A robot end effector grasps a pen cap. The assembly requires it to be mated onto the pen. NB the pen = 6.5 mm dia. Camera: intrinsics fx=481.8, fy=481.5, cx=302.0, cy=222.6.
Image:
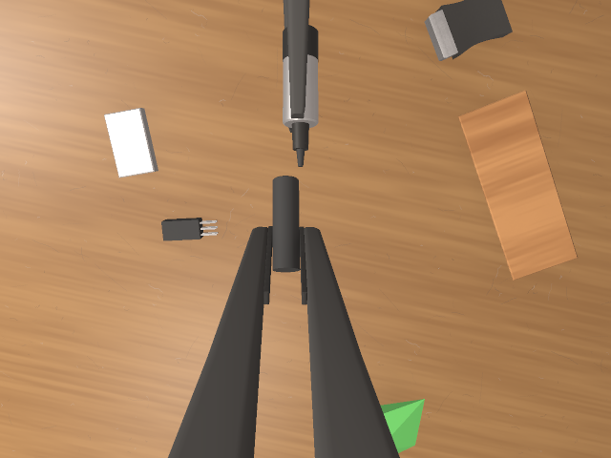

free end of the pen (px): (300, 166)
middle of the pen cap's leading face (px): (285, 179)
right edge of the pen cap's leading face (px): (298, 179)
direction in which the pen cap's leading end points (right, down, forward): [-0.01, -0.97, 0.26]
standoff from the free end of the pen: 6 mm
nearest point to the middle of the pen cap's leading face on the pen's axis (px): (300, 181)
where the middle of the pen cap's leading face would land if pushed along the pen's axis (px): (285, 164)
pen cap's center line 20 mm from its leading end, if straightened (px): (285, 235)
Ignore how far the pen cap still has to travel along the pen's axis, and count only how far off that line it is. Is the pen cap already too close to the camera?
Yes
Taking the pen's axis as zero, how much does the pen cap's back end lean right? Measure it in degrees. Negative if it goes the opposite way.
1
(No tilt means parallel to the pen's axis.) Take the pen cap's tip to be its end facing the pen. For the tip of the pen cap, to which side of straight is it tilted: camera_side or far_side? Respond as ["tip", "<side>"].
["tip", "far_side"]
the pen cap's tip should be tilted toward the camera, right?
yes
